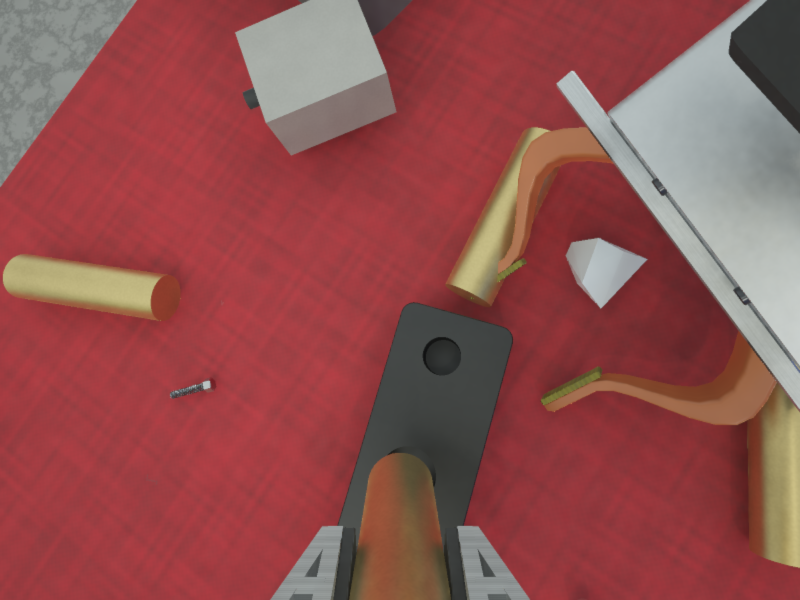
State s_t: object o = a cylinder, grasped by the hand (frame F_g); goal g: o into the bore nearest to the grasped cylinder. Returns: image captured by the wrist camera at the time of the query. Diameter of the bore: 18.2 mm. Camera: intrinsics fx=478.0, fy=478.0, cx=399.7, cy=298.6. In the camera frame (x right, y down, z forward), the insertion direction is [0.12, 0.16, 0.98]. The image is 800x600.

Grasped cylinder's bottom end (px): (400, 484)
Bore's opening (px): (407, 475)
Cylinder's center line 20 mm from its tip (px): (400, 521)
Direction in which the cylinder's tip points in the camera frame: [0.00, -0.04, 1.00]
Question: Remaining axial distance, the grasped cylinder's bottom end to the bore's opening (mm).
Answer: Can't tell exactly from nearly end-on: roughly 9 to 26 mm. A look from the side would help.
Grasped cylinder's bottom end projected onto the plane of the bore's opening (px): (409, 468)
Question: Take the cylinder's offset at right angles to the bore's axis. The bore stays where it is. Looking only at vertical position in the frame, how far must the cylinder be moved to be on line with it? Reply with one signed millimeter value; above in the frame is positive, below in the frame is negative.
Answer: -2.2 mm
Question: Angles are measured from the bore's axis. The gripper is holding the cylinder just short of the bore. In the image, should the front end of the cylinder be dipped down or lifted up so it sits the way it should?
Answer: down
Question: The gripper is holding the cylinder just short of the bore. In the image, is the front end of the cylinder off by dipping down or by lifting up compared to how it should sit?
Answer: up
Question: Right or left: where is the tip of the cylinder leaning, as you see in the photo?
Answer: left
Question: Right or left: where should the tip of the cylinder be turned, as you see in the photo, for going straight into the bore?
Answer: right
